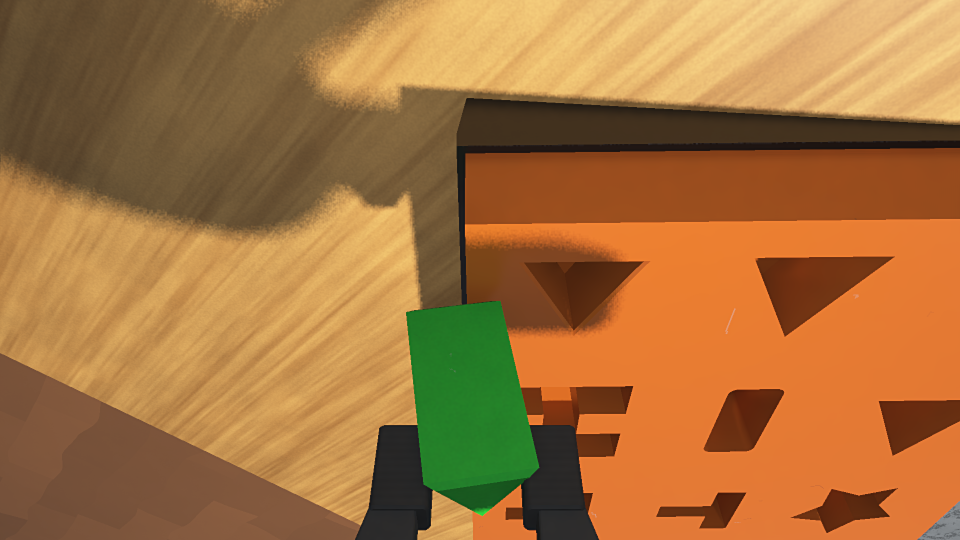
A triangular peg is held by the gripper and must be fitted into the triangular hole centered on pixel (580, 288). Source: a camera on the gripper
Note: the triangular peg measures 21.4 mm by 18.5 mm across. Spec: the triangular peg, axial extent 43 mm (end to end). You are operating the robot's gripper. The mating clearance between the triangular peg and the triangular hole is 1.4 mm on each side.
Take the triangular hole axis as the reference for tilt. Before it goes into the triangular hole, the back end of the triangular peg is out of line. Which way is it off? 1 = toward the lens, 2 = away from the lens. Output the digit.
2
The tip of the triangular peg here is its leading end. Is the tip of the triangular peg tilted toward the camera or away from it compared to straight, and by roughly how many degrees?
Toward the camera, 5°
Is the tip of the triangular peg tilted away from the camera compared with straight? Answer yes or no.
no
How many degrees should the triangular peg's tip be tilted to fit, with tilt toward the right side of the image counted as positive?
8°
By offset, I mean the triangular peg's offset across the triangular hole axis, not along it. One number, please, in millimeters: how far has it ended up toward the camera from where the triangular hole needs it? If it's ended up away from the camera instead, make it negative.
-4.8 mm
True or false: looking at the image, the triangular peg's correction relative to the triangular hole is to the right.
True
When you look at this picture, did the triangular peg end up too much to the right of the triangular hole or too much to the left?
left
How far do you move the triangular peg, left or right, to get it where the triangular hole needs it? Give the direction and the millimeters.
29.6 mm right
